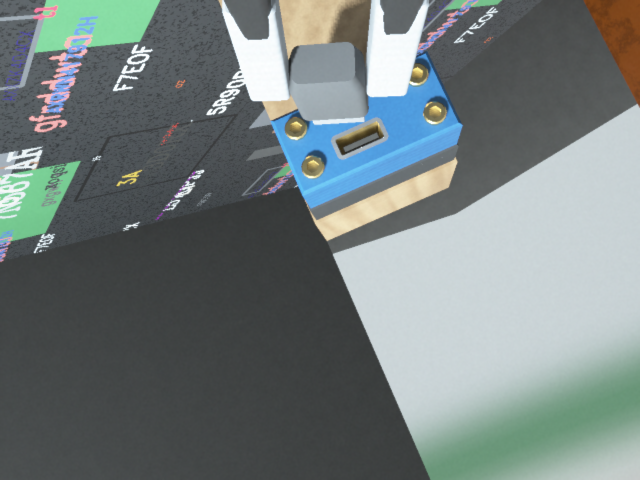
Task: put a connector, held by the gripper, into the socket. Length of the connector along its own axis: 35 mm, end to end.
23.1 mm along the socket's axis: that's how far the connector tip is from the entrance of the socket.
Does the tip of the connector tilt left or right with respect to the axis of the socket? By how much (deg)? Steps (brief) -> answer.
Tip at (339, 114)
30 mm back along its center line: (325, 72)
If it were straight, that would be at (327, 68)
The difference has a component of 2.6 px left
At about 5.16 px/mm, that's 2.6 / 5.16 = 0.5 mm
Its tail end leans asin(0.5 / 30) = 1° that way, so its tip points right
Final answer: Right, 1°
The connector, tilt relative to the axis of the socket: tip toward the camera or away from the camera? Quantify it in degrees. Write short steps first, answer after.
If it were straight, the connector would be seen about 17° from end-on
It's seen about 16° from end-on
Its tail end leans 17 - 16 = 1° toward the camera, so its tip points away from the camera
Final answer: Away, 1°
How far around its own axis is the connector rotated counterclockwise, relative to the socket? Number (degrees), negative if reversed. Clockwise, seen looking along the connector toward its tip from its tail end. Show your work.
Across its tip, its midline runs from (313, 115) to (364, 112)
Matched to the socket, that would run from (315, 124) to (362, 103)
So it's rolled about 22° clockwise
Final answer: -22
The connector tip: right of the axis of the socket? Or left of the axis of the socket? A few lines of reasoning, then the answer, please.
Tip at (339, 114), socket at (359, 138)
Gap along the axis ≈ 23.1 mm
Pushed straight in, it lands at (345, 139)
Its miss has a component of 13.9 px left
Scale that way ≈ 3.81 px/mm
Offset = 13.9 / 3.81 = 3.6 mm
Final answer: Left
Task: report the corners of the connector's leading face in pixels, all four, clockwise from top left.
(313, 106), (364, 103), (365, 121), (314, 125)
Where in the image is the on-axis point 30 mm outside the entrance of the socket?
(353, 103)
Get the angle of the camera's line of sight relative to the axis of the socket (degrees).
15°
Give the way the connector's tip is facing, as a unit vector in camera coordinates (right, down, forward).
[0.11, 0.11, 0.99]
